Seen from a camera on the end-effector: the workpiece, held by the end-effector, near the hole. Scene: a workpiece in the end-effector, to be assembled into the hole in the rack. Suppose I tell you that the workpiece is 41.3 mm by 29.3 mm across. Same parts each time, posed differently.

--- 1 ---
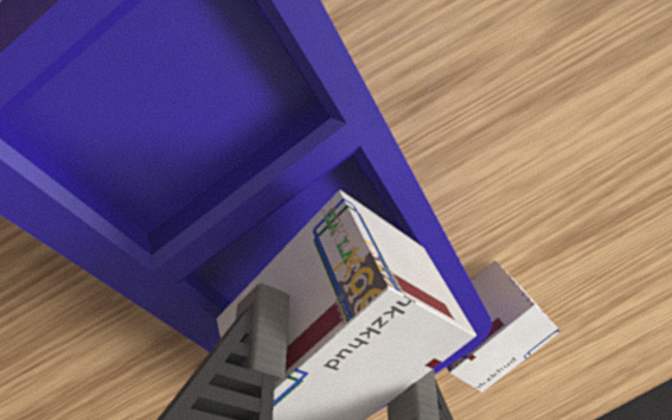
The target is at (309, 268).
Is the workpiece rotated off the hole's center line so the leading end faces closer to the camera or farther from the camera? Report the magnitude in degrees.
closer, 3.1 degrees
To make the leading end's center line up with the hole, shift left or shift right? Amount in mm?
left, 1.0 mm
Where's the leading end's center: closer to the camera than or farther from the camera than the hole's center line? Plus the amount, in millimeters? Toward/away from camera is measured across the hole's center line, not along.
closer, 2.6 mm
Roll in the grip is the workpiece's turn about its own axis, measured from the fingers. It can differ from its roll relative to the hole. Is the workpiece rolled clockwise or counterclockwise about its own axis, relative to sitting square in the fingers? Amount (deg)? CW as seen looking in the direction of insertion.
clockwise, 8.7 degrees
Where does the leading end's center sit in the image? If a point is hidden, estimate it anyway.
(321, 282)
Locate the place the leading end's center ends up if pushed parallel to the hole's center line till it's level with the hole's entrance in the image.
(309, 259)

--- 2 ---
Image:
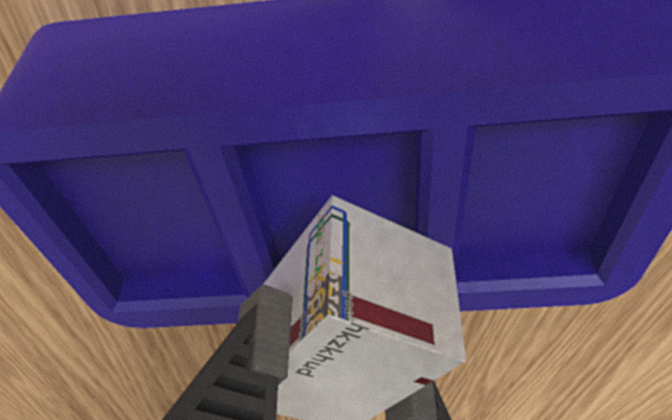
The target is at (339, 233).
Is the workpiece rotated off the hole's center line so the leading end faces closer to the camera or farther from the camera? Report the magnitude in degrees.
farther, 0.2 degrees
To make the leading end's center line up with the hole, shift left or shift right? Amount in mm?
left, 0.9 mm
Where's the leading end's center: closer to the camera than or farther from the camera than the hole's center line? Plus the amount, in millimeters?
farther, 7.5 mm
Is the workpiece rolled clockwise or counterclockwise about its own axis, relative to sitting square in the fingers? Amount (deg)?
counterclockwise, 6.0 degrees
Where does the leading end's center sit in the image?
(343, 276)
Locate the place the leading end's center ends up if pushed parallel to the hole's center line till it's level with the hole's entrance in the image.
(343, 254)

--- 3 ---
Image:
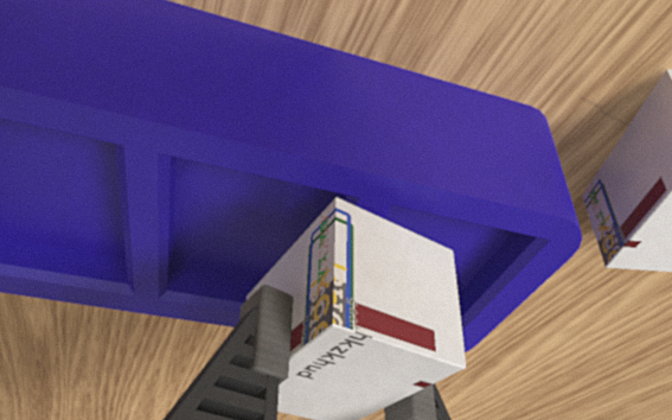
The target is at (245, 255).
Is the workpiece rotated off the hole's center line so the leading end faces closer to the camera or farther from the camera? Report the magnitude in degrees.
closer, 1.5 degrees
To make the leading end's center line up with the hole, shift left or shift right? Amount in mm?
left, 22.8 mm
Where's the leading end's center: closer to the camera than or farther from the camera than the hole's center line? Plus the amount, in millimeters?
closer, 4.0 mm
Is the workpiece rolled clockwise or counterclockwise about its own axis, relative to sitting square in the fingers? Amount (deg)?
counterclockwise, 3.9 degrees
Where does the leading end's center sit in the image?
(342, 274)
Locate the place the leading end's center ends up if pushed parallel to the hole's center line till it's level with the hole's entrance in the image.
(342, 252)

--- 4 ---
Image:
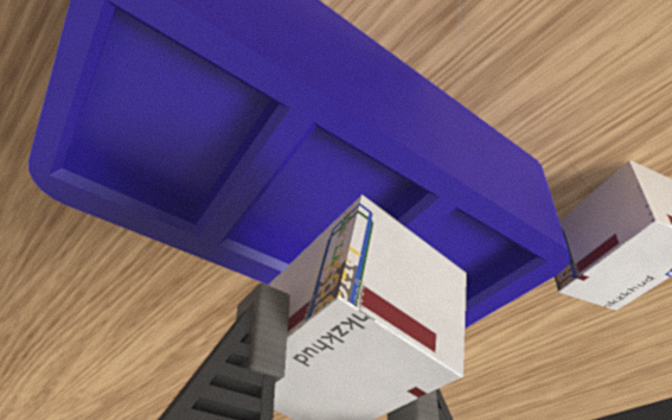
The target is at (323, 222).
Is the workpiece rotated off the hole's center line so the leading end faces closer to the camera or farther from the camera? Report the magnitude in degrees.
farther, 7.1 degrees
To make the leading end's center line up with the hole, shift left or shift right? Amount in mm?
left, 8.4 mm
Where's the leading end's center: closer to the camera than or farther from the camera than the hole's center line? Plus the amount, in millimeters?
closer, 10.2 mm
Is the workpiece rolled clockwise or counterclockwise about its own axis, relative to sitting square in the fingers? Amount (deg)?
0.0 degrees
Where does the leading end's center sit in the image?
(355, 283)
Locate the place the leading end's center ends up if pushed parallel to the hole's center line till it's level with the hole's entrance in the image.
(354, 195)

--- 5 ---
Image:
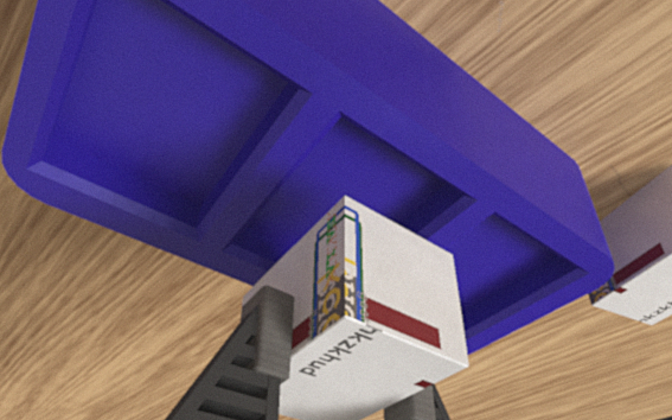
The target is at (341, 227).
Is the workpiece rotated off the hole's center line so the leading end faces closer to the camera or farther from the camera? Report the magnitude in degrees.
0.0 degrees
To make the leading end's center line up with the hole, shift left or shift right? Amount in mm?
0.0 mm
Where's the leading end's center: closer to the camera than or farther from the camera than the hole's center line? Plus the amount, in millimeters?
0.0 mm
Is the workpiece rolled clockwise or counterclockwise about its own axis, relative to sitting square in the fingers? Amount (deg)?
0.0 degrees
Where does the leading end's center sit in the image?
(341, 276)
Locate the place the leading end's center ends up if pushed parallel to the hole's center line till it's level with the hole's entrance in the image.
(341, 227)

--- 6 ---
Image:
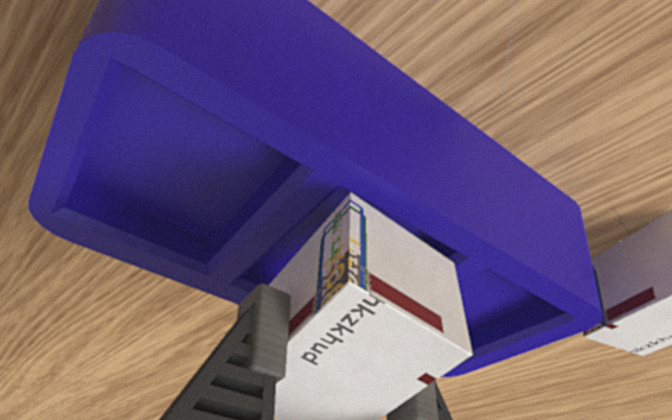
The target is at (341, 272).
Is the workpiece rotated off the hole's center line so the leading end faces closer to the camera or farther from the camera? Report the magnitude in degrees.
farther, 16.9 degrees
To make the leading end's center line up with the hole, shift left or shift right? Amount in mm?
left, 1.4 mm
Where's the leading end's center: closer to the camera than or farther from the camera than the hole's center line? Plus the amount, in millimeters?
closer, 9.8 mm
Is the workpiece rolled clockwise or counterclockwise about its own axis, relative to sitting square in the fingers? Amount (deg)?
clockwise, 1.1 degrees
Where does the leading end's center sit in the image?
(346, 286)
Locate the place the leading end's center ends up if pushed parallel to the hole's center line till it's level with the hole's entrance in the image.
(348, 250)

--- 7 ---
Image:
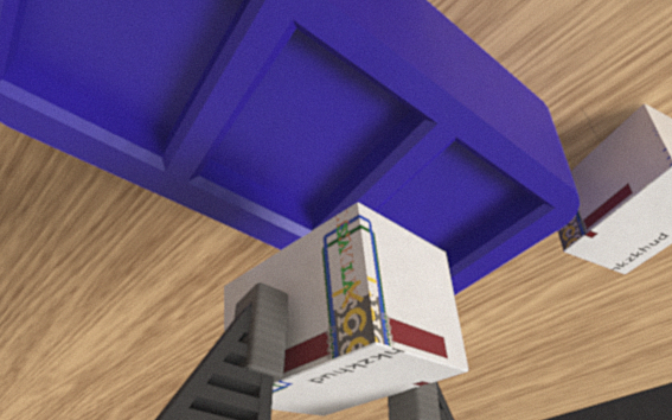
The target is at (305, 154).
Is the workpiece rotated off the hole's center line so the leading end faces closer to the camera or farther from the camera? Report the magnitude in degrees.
closer, 9.7 degrees
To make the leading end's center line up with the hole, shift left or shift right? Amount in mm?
left, 7.2 mm
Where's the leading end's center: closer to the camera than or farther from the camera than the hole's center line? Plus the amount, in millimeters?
farther, 5.6 mm
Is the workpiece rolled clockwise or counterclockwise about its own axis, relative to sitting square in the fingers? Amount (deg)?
clockwise, 10.3 degrees
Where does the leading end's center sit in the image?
(332, 268)
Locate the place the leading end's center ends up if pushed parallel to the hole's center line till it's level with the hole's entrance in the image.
(333, 173)

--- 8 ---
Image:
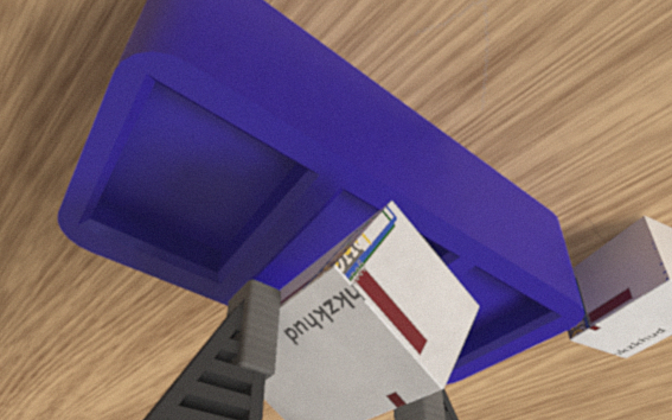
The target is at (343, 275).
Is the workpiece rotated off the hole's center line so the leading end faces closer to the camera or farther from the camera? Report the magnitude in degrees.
farther, 19.1 degrees
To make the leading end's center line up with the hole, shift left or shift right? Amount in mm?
left, 7.3 mm
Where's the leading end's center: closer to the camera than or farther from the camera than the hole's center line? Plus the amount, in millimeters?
closer, 16.7 mm
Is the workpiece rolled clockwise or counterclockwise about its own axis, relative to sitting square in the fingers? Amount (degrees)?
clockwise, 2.7 degrees
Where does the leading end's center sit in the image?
(371, 296)
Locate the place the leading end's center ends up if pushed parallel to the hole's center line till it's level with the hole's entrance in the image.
(371, 235)
